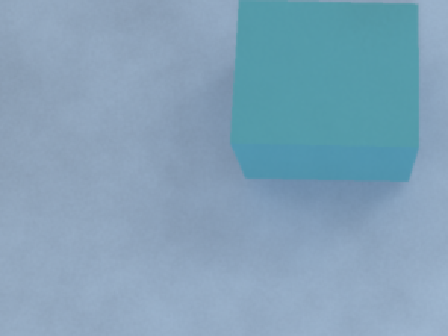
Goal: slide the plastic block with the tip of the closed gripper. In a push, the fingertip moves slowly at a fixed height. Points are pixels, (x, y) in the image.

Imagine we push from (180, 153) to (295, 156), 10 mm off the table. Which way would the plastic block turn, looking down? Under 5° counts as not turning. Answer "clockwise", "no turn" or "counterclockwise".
counterclockwise
